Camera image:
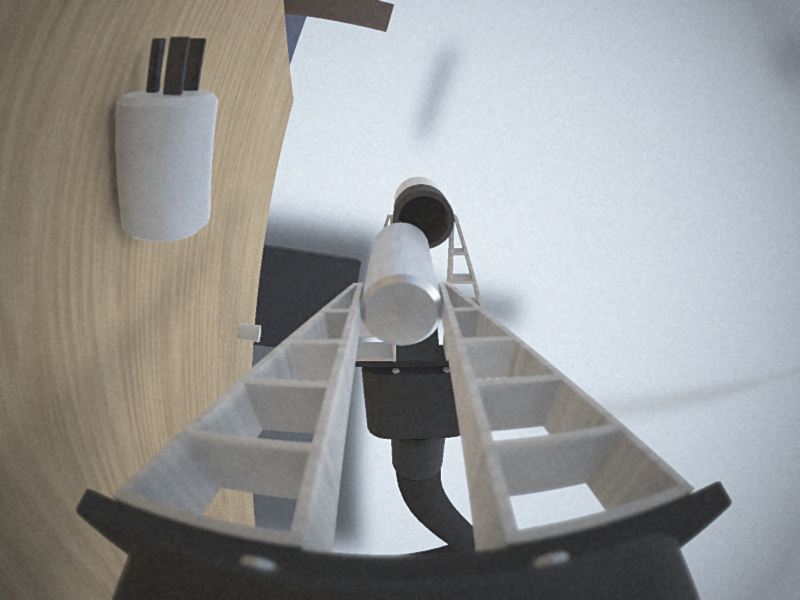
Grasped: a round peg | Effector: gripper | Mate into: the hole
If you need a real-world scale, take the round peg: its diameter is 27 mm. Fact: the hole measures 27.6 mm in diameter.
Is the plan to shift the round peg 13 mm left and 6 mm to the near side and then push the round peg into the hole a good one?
No. That move goes the wrong way. Shift the round peg 13 mm right and 6 mm to the near side. Then guide it straight in.
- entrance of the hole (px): (423, 220)
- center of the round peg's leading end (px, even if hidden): (400, 248)
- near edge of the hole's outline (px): (420, 196)
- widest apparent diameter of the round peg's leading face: 47 px
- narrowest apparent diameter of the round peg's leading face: 44 px
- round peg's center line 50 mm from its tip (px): (401, 297)
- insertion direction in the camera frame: [-0.01, -0.47, 0.88]
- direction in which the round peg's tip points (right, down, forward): [-0.01, -0.47, 0.88]
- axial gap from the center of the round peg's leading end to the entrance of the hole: 23 mm
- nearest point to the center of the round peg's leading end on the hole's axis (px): (427, 233)
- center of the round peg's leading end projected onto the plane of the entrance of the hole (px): (400, 233)
